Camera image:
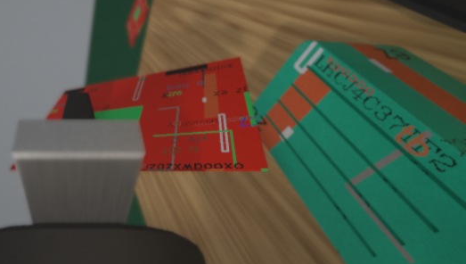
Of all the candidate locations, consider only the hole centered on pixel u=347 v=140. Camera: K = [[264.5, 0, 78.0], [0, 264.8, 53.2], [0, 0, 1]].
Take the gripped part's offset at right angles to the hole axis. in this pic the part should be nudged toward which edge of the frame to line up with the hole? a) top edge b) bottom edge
b
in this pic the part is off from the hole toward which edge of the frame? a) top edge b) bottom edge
a
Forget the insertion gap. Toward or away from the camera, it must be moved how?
Away from the camera
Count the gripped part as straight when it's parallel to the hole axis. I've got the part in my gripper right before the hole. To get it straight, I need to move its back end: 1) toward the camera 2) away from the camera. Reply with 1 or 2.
1
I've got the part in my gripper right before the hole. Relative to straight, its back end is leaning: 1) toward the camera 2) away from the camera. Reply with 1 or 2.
2
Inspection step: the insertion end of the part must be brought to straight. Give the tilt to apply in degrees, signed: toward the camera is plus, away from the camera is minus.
-41°
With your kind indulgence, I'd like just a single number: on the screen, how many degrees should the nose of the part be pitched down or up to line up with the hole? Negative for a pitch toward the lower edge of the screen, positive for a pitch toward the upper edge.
-7°
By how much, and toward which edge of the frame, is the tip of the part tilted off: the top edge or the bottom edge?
7° toward the top edge
